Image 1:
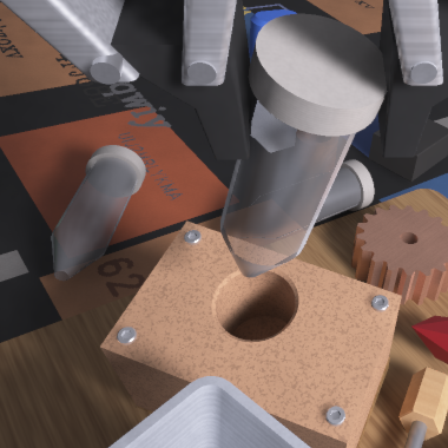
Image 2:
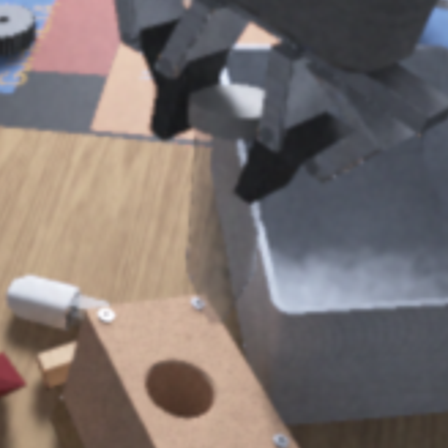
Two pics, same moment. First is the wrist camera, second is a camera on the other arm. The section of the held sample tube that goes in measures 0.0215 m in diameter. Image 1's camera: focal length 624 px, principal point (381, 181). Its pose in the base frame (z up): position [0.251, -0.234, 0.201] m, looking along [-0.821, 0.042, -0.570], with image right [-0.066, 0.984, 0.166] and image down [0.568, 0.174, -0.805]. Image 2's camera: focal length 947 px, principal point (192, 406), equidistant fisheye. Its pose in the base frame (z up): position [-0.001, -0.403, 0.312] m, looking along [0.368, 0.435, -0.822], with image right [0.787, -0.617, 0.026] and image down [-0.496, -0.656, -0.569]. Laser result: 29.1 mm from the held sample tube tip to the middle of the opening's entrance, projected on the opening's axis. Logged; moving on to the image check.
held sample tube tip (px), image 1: (249, 269)
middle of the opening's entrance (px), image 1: (255, 302)
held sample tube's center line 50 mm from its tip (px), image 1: (294, 145)
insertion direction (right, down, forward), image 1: [-0.08, 0.63, 0.77]
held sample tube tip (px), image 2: (215, 319)
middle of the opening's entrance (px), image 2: (181, 388)
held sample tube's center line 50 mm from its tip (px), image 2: (228, 177)
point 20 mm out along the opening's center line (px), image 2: (197, 348)
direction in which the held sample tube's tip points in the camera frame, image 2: [-0.07, 0.77, 0.63]
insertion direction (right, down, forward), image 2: [-0.28, 0.64, 0.72]
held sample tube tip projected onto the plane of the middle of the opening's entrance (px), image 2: (190, 379)
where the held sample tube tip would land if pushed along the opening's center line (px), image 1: (257, 319)
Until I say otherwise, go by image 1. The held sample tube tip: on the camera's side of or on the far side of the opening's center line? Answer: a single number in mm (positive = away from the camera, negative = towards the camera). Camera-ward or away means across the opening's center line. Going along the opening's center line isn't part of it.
-5.9
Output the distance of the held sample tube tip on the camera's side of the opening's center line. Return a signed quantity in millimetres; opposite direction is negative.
5.9
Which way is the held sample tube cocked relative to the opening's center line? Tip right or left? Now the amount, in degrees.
left, 15°
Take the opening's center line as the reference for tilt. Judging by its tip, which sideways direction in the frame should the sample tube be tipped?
Right
